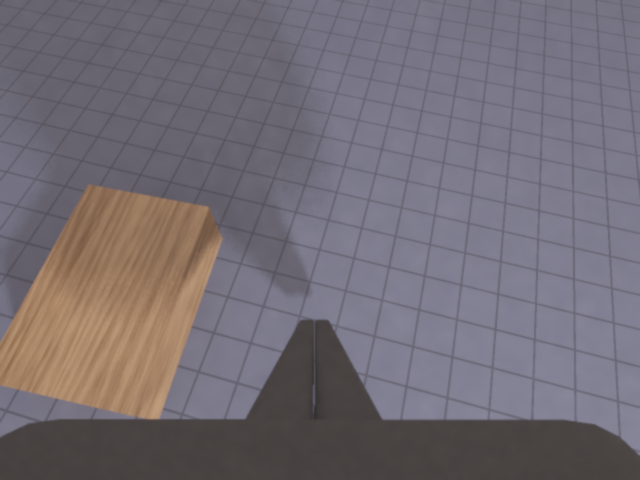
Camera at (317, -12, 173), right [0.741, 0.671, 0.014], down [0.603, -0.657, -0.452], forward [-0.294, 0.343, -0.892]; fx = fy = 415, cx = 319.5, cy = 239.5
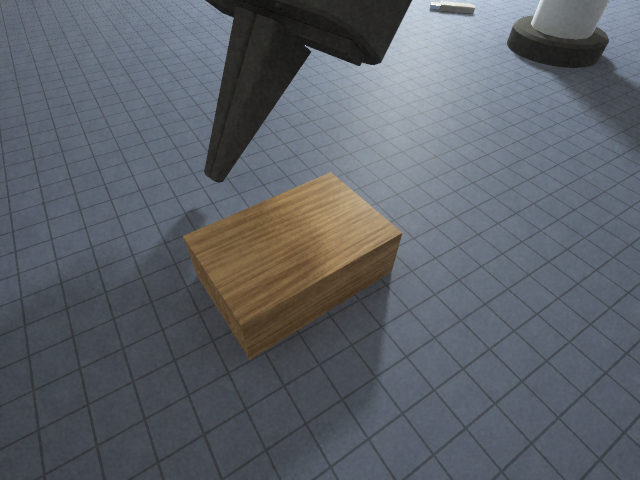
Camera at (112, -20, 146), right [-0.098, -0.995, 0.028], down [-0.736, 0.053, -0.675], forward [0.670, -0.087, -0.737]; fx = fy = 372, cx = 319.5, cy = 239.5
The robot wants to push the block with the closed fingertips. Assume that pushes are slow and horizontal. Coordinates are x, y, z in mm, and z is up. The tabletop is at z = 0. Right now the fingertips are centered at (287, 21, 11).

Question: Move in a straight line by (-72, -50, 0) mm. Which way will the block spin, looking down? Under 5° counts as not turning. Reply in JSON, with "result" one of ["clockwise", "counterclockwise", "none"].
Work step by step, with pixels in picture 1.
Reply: The push goes from (314, 325) to (99, 297).
In picture 1, it goes mostly left.
The center of mass is at (121, 297). Projected to the push's height, it's at (125, 300).
The push's line passes through the center of mass.
Pushing left, through the center of mass, slides it with almost no turn.
Answer: {"result": "none"}
